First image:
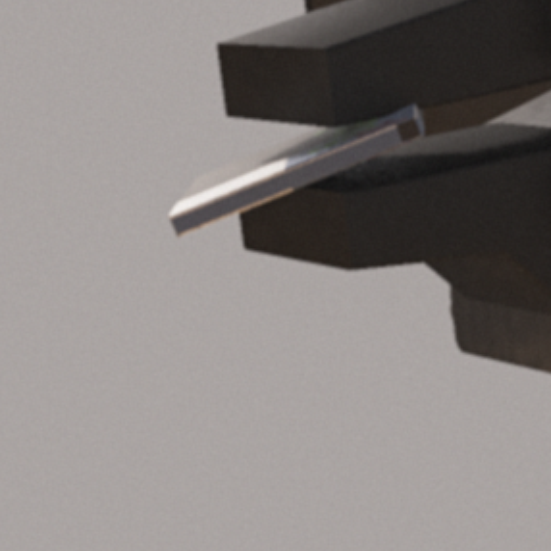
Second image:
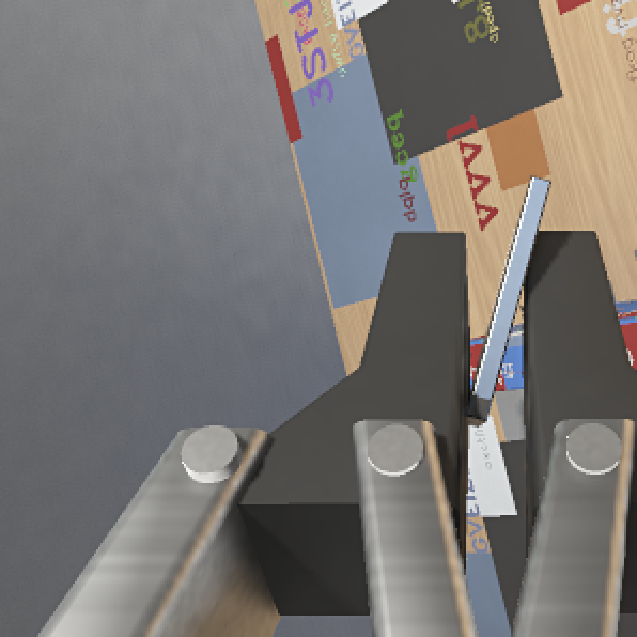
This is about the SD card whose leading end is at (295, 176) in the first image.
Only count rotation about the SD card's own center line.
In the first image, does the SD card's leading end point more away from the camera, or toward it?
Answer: toward

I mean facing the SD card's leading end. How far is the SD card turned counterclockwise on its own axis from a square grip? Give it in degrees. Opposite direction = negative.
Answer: 15.4

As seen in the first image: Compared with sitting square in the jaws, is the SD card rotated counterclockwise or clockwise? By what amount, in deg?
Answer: 15.4° counterclockwise
